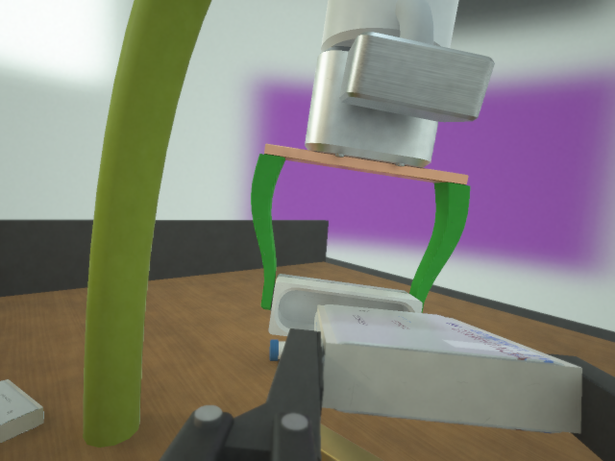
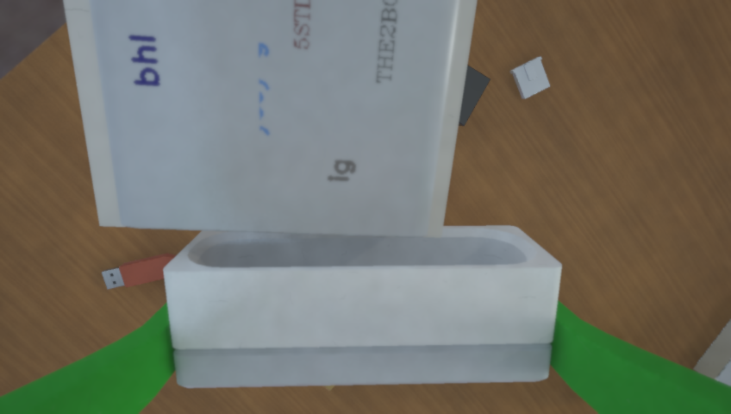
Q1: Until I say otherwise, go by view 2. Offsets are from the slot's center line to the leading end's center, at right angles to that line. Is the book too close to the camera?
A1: No.
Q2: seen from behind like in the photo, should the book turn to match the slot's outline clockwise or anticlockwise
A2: clockwise
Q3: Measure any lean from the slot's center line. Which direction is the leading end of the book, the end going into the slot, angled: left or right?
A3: left
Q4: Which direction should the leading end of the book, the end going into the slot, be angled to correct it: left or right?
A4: right
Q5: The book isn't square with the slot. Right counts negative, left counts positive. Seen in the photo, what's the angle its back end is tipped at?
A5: -3.3°
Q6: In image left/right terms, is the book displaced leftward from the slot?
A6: Yes
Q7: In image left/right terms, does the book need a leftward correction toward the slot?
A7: No
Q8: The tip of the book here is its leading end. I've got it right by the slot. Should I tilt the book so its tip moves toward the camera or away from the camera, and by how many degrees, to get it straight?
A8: Tip toward the camera, 7.5°
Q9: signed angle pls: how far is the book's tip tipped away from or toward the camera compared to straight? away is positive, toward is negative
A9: +7.5°
